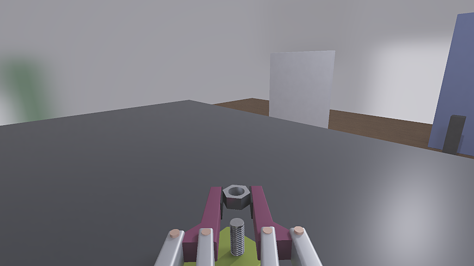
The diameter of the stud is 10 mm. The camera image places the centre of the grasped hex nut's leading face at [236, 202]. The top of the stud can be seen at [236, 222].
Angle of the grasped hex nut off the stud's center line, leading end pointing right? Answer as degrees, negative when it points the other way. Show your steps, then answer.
Leading end at [236, 202]
10 mm back along its center line: [236, 189]
If it were straight, that would be at [236, 189]
The difference has a component of 0.0 px right
At about 1.55 px/mm, that's 0.0 / 1.55 = 0.0 mm
Its top leans asin(0.0 / 10) = 0° that way
Final answer: 0
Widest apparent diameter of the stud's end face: 14 px
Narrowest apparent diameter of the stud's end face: 9 px
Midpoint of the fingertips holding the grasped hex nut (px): [236, 193]
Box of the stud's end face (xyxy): [229, 217, 243, 226]
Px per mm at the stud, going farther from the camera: 0.9
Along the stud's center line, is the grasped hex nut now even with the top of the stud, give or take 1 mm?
No
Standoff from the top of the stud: 15.8 mm
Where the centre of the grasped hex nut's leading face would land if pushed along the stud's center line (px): [237, 223]
